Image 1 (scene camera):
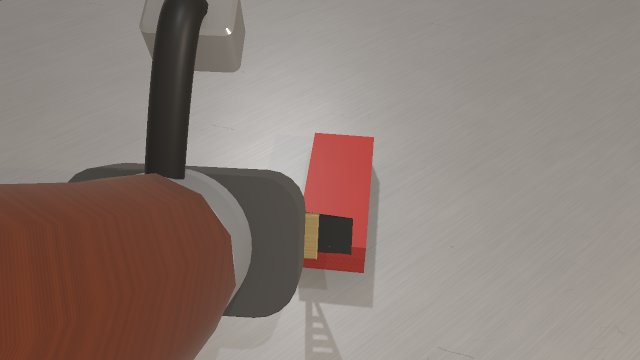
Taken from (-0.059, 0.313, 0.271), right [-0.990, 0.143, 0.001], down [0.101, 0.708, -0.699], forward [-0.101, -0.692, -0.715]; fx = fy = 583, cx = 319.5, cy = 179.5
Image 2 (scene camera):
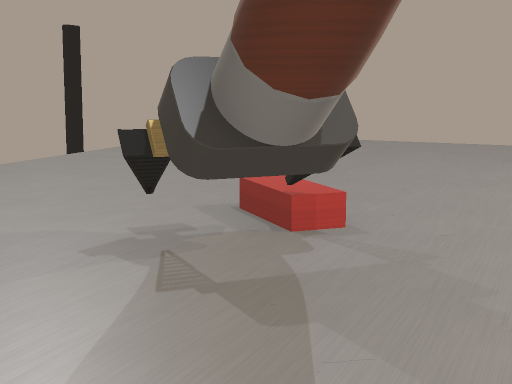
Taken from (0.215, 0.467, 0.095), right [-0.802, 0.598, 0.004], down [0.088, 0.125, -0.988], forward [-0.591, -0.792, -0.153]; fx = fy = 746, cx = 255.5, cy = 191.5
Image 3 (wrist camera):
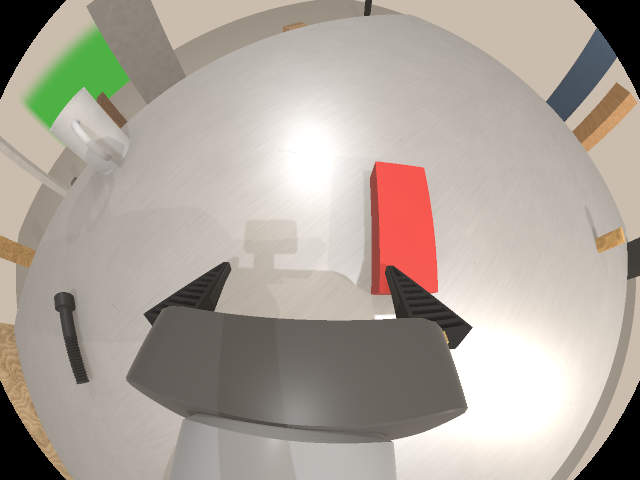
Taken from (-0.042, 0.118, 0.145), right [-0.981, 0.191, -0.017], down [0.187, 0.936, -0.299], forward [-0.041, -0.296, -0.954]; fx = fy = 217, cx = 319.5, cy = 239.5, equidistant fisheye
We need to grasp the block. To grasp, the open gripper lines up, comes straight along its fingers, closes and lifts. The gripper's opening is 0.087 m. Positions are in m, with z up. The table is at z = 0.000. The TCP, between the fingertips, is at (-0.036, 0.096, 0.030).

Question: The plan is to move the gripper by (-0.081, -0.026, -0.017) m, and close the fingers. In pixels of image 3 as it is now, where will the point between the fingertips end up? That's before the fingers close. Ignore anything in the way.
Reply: (415, 212)

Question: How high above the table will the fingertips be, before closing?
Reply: 0.013 m

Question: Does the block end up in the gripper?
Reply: Yes.
